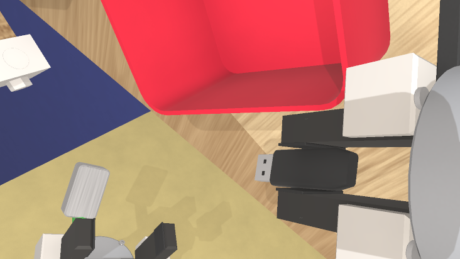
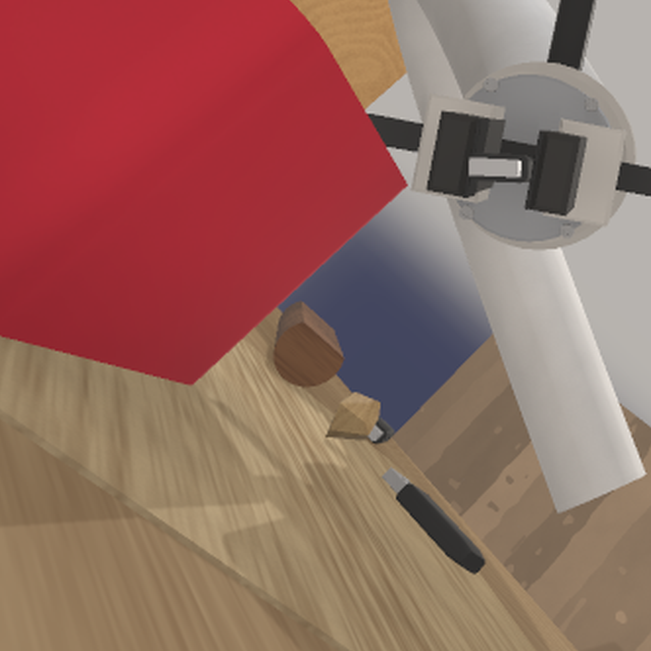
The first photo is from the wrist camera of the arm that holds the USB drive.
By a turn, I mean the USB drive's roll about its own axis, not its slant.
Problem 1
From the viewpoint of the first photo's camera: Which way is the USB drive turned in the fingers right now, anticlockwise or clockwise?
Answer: clockwise
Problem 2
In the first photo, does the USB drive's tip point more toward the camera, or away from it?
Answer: away
